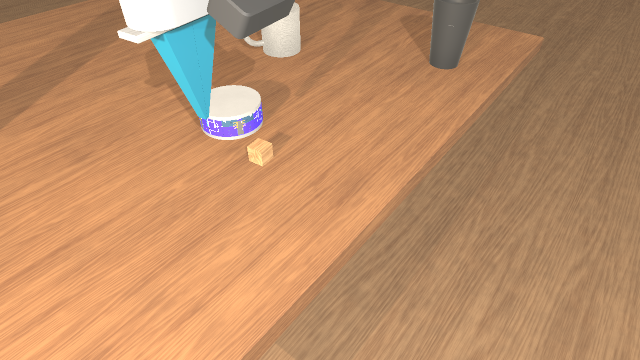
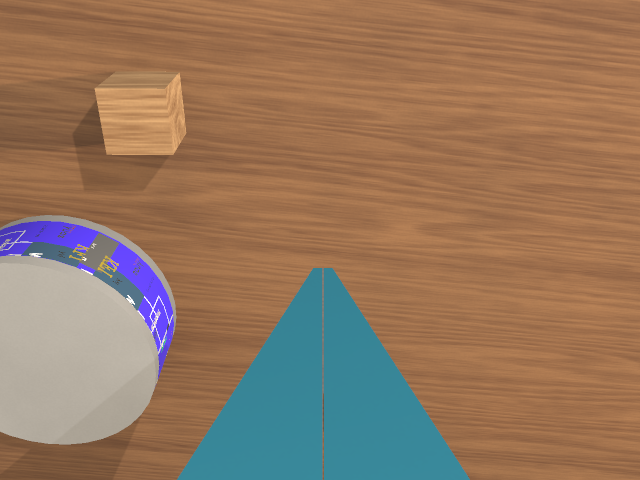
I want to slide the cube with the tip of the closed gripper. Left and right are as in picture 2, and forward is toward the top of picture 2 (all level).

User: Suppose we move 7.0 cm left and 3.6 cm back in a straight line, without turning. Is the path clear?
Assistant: Yes
